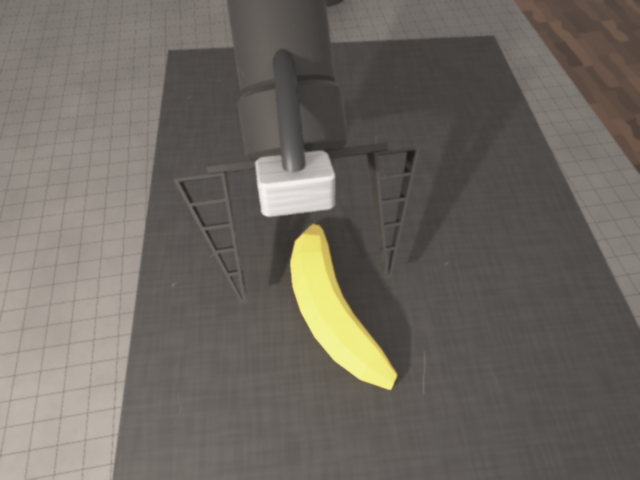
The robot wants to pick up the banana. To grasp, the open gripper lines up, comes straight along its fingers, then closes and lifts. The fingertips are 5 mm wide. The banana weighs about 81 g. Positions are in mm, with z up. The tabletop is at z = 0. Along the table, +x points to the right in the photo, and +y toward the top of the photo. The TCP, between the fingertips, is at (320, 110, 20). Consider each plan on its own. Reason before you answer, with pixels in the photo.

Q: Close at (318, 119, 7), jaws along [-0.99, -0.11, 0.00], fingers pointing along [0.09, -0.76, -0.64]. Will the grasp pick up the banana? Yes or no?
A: Open fingertips: (248, 293) and (380, 280)
Their height above the table: 7 mm
Way in: clear.
The fingers overlap it by 33 mm from their tips.
Width at the pads: 32 mm
Once gripped, the pads press on it head-on.
Weight: about 81 g
Center of mass: (328, 301)
The pads can hold that.
Answer: Yes

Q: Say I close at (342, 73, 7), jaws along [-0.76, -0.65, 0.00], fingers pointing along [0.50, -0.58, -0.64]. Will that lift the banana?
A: Open fingertips: (290, 389) and (396, 301)
Their height above the table: 7 mm
Way in: clear.
The fingers overlap it by 37 mm from their tips.
Width at the pads: 33 mm
Once gripped, the pads press on it about 5° from head-on.
Weight: about 81 g
Center of mass: (328, 301)
The pads can hold that.
Answer: Yes.
